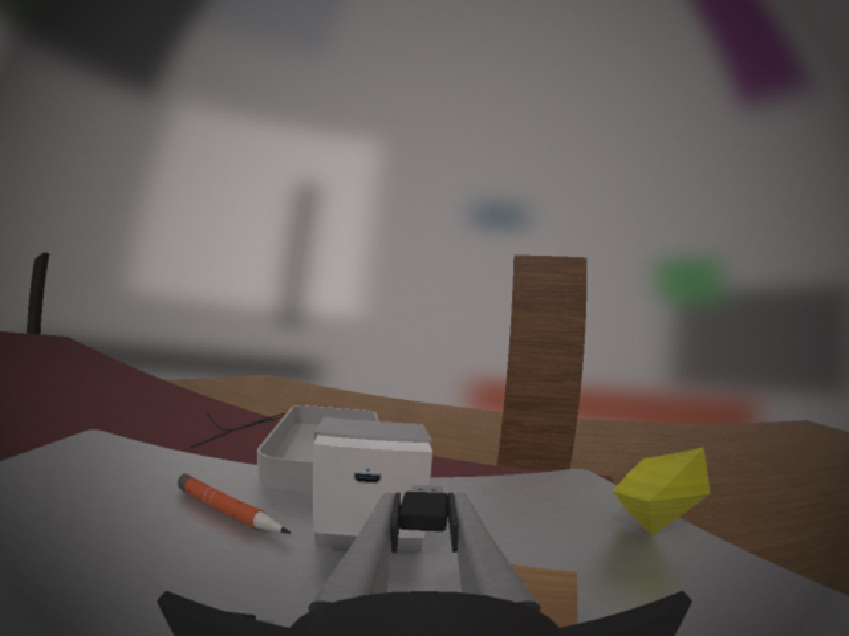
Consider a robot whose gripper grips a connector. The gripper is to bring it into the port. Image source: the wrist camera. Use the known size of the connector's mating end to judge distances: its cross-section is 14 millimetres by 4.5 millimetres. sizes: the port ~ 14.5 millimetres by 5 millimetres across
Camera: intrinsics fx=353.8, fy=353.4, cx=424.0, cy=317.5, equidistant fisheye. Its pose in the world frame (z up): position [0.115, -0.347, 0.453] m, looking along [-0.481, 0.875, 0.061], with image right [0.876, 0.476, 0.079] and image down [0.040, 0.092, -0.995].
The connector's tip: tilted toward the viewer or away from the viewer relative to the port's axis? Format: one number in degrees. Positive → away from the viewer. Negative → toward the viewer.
-1

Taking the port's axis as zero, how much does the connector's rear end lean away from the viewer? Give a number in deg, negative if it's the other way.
1

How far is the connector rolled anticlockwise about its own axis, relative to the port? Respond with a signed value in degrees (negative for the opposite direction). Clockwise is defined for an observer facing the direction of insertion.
5

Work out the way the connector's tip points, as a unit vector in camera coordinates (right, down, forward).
[0.08, 0.01, 1.00]

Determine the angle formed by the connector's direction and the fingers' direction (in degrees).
5

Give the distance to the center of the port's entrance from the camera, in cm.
21.2 cm

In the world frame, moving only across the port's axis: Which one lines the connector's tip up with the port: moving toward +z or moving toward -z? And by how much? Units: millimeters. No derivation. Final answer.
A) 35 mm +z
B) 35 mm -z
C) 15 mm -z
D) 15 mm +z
C

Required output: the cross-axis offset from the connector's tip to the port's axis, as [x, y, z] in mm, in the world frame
[-22.1, -16.4, -14.5]

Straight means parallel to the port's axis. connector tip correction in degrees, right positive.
-13

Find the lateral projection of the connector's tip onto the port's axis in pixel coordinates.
[366, 514]

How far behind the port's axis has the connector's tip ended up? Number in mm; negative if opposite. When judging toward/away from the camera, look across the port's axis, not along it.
-9

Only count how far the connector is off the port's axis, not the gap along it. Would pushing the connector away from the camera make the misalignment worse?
No

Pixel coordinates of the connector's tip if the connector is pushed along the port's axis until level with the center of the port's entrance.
[416, 457]

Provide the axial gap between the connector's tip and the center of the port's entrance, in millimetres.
45

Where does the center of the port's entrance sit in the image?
[367, 478]

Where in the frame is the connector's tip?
[427, 489]
